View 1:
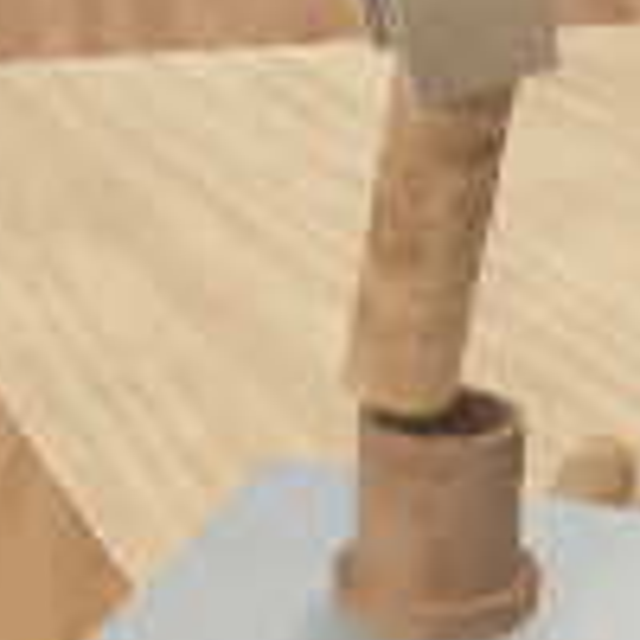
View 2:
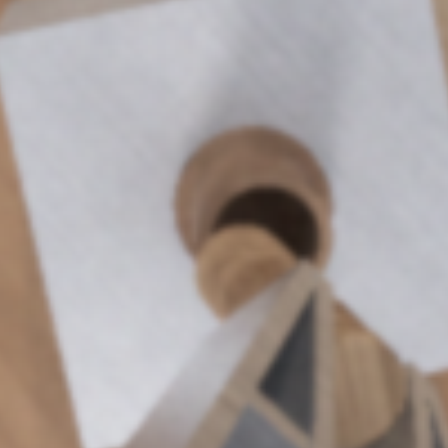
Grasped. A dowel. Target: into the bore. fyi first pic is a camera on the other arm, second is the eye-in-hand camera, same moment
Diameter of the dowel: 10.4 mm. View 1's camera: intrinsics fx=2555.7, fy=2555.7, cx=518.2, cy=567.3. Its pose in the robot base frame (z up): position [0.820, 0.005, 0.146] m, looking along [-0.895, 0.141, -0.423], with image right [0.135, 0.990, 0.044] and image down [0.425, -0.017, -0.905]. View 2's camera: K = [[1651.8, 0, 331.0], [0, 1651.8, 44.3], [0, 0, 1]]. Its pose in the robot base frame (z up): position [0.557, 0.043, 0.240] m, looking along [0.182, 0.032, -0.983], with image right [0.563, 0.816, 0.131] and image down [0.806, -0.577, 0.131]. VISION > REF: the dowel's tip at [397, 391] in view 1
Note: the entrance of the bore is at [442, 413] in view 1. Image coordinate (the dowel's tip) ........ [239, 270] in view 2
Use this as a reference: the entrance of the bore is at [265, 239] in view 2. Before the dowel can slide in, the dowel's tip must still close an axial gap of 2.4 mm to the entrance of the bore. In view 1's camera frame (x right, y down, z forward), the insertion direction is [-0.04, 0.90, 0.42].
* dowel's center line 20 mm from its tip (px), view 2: [286, 322]
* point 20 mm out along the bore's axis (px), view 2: [283, 289]
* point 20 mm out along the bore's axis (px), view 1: [449, 201]
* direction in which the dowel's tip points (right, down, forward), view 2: [-0.29, -0.13, 0.95]

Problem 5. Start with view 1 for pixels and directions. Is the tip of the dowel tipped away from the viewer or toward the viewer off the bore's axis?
away

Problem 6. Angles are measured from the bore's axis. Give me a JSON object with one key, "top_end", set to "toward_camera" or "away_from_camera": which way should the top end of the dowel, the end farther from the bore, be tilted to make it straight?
{"top_end": "away_from_camera"}

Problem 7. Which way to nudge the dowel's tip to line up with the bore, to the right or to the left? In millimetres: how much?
4.1 mm right

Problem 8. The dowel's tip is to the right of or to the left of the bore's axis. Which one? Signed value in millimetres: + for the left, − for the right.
4.1
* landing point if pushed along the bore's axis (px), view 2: [237, 265]

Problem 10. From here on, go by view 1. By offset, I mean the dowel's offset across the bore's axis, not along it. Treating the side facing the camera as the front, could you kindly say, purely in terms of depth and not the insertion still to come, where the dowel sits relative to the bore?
In front of it

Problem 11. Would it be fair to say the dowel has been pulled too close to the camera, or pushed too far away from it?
pulled
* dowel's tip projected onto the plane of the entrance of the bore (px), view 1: [397, 416]
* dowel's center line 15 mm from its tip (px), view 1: [425, 239]
